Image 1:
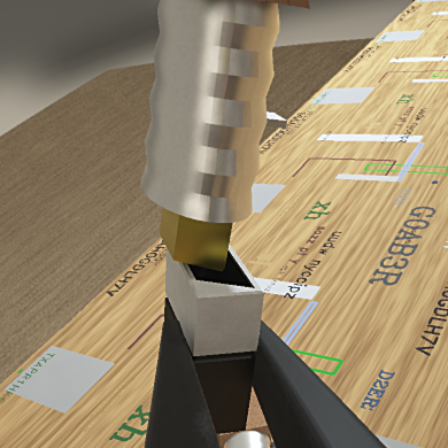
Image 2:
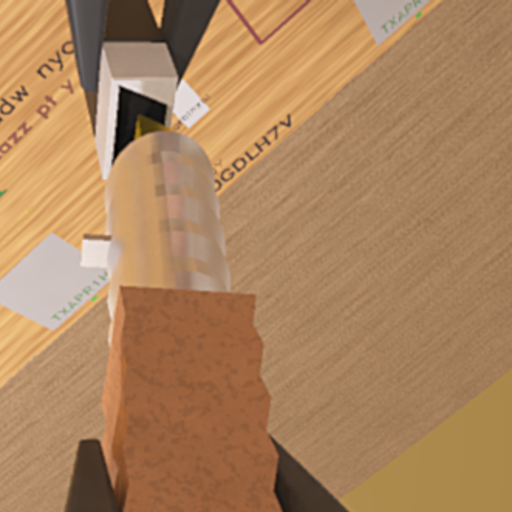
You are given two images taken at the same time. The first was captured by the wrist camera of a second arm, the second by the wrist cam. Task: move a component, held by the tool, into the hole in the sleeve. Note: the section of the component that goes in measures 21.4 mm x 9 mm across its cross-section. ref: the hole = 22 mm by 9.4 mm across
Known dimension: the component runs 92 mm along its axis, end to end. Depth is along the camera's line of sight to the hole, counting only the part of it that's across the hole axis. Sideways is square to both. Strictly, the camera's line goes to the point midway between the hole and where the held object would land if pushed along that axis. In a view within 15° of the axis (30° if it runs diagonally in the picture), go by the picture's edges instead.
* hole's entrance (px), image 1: (212,262)
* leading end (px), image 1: (187,248)
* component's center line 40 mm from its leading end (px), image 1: (213,47)
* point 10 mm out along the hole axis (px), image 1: (214,214)
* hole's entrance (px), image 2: (139,131)
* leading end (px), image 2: (155,155)
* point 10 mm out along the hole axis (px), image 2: (148,164)
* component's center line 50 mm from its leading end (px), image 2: (173,355)
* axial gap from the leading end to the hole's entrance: 0.7 mm
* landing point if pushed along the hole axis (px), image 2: (154,153)
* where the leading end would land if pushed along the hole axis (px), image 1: (187,251)

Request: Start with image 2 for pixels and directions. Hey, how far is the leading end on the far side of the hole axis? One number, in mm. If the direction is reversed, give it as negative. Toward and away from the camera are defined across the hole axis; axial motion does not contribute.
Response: +6.4

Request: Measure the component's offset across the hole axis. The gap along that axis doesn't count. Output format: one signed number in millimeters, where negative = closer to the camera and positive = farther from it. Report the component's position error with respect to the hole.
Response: 6.4

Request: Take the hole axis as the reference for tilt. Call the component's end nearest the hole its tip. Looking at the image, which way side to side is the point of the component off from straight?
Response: Right

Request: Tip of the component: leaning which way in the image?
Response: Right

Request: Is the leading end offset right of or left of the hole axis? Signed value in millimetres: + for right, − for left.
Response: +1.8

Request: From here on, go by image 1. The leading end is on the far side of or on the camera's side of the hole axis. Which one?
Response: far side

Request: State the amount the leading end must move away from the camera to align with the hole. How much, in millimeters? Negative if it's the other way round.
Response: -4.3

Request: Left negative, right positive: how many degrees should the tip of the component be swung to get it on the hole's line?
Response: 6°
